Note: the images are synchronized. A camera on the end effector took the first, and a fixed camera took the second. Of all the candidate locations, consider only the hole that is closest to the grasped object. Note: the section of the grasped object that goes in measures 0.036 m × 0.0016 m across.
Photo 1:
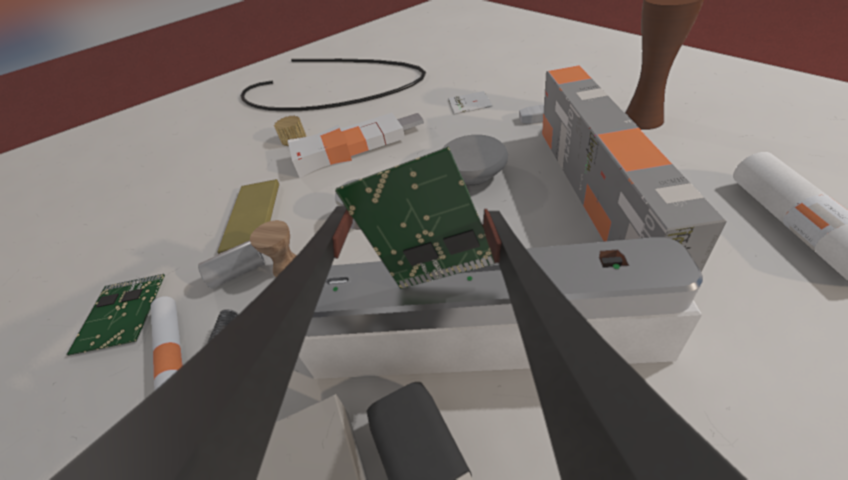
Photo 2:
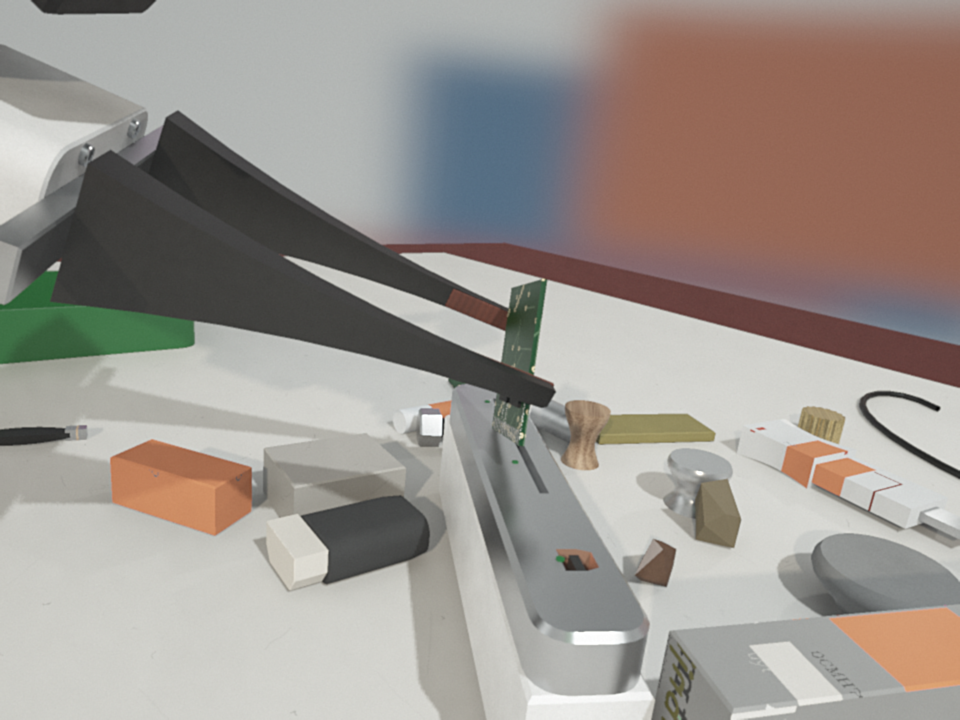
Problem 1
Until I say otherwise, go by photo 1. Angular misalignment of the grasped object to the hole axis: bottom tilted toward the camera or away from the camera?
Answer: Toward
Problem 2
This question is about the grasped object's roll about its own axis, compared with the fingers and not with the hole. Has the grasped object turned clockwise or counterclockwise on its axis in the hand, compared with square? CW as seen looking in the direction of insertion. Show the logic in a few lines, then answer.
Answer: Across its bottom, its midline runs from [400, 288] to [498, 261]
Square in the fingers, that would run from [400, 289] to [497, 260]
So it's rolled about 2° clockwise
Answer: Clockwise
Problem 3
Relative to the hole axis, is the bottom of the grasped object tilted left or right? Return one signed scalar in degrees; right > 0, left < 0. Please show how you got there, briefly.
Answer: Bottom at [447, 275]
30 mm back along its center line: [411, 210]
If it were straight, that would be at [436, 210]
The difference has a component of 25.5 px left
At about 3.33 px/mm, that's 25.5 / 3.33 = 7.7 mm
Its top leans asin(7.7 / 30) = 15° that way, so its bottom points right
Answer: 15
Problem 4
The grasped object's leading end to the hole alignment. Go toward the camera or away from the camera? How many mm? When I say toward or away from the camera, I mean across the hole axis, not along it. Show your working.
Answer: Photo 1: bottom at [447, 275], hole at [468, 269]
Photo 2: bottom at [506, 436], hole at [528, 462]
Let g be the gap along the axis, d the offset away from photo 1's camera, and s the offset to the right in photo 1
s ≈ -7.7 mm
In photo 1 it looks -1.2 mm out along the axis: 0.65 g + 0.76 d + 0.03 s = -1.2
In photo 2 it looks -7.6 mm across the axis (right is positive): 0.95 d + 0.32 s = -7.6
Solving: g = 4.8 mm, d = -5.4 mm
Answer: Away, 5.4 mm
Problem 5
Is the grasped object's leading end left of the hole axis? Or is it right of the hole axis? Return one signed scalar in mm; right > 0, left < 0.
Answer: -7.7
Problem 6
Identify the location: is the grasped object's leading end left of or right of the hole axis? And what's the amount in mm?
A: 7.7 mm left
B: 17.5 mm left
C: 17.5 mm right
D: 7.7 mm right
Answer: A
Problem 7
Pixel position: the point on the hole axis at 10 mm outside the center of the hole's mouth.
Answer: [466, 251]
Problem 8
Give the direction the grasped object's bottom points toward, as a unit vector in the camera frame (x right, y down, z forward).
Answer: [0.41, 0.72, 0.56]
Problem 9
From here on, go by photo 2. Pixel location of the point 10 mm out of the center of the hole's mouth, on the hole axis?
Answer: [533, 430]
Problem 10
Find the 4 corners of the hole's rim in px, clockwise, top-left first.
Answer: [511, 437], [520, 437], [549, 493], [539, 493]
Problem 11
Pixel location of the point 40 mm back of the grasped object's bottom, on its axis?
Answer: [525, 302]
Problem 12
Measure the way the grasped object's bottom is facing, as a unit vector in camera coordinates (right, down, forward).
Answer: [-0.14, 0.99, 0.01]
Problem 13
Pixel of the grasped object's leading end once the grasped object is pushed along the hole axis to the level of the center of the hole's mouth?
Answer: [504, 451]
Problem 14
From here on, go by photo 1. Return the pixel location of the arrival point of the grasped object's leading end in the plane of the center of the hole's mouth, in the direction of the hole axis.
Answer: [448, 284]
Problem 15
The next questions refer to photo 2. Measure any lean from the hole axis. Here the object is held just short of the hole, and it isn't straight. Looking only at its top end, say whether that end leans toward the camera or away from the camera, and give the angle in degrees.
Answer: Away from the camera, 16°
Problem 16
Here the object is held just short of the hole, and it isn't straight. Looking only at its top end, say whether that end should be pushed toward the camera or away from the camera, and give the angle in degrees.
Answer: Toward the camera, 16°
